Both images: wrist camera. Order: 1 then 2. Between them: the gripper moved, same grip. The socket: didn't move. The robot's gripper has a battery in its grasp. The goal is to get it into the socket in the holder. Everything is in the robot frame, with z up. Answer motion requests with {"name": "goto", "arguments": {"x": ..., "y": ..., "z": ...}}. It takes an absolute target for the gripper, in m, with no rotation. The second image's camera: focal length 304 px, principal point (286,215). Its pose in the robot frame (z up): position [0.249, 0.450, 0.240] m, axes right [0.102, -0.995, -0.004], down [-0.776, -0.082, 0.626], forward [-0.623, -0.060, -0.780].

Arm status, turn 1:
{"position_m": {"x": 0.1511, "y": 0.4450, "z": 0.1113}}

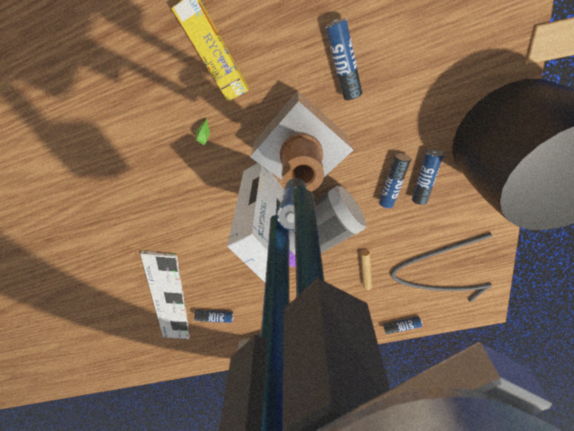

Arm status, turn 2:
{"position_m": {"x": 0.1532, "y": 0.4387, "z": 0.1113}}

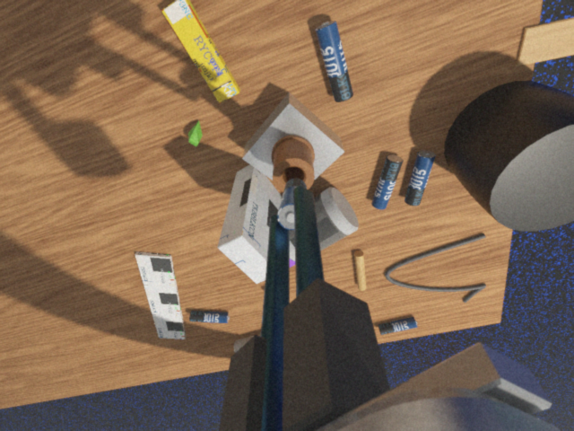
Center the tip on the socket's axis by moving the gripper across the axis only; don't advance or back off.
{"name": "goto", "arguments": {"x": 0.1513, "y": 0.4398, "z": 0.1113}}
